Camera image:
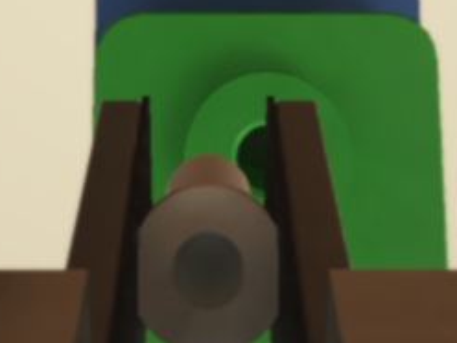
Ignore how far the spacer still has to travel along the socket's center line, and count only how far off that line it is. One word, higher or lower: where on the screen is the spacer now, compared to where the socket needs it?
higher
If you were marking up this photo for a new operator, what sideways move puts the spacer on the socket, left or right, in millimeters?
Right, 8.7 mm
